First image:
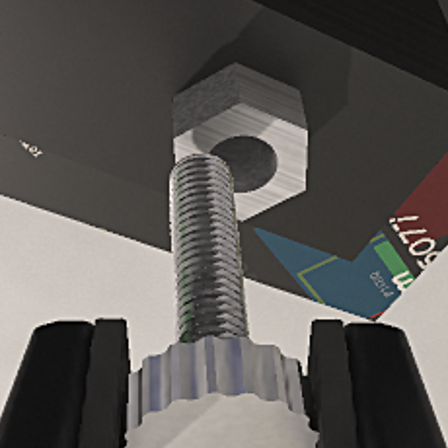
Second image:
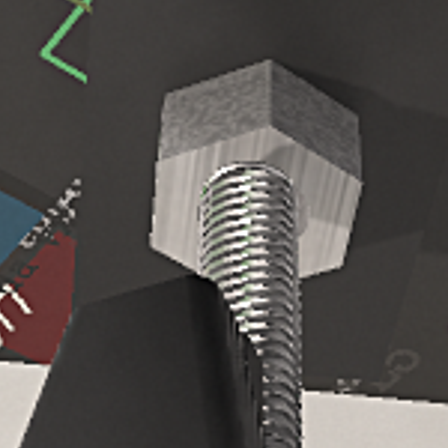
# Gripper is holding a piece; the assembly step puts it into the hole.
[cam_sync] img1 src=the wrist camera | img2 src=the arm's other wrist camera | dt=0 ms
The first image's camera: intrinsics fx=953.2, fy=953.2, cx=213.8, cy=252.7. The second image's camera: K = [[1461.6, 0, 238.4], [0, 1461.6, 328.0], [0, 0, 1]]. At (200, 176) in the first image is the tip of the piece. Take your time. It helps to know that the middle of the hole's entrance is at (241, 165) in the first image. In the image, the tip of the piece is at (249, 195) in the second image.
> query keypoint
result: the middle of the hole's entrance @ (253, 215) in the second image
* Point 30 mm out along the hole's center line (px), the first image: (271, 416)
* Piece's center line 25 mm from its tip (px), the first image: (215, 387)
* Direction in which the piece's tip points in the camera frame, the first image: [-0.06, -0.70, 0.72]
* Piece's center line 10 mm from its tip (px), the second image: (247, 313)
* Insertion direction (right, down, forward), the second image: [0.02, -0.72, 0.69]
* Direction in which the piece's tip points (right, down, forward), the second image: [0.02, -0.72, 0.69]
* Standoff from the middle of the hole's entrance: 0.0030 m
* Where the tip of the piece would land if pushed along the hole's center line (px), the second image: (249, 163)
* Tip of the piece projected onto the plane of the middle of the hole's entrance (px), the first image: (199, 156)

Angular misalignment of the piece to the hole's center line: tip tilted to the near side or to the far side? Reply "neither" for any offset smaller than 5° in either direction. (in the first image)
neither

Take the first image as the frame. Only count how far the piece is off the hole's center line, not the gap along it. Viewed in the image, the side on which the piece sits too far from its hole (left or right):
Left

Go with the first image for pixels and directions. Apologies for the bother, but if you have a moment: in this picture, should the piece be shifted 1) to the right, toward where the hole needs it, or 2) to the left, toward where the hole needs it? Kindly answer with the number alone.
1

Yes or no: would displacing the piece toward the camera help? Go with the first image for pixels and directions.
No

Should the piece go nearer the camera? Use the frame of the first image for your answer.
No
